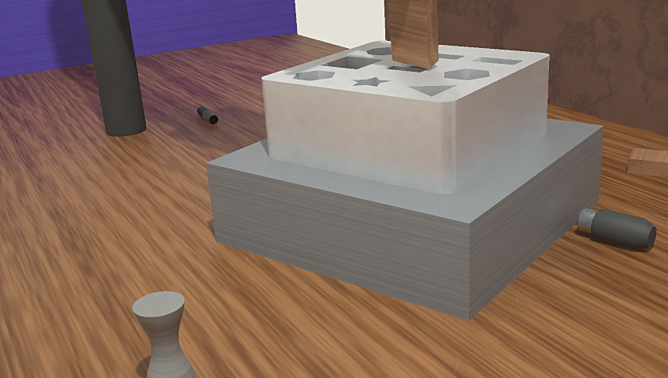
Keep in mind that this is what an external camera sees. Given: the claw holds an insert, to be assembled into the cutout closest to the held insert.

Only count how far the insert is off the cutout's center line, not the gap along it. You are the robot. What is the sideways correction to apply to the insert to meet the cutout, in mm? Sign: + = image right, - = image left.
-6.1 mm
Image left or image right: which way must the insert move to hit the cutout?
Image left
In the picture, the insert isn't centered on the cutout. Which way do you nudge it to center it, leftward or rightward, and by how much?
Leftward, 6.1 mm
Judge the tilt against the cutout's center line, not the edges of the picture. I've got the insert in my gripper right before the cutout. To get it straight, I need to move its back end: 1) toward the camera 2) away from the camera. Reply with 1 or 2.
2
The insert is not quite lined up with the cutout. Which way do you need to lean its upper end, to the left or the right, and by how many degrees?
To the right, 2°
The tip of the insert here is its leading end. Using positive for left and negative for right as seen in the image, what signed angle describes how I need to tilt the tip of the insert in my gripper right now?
2°
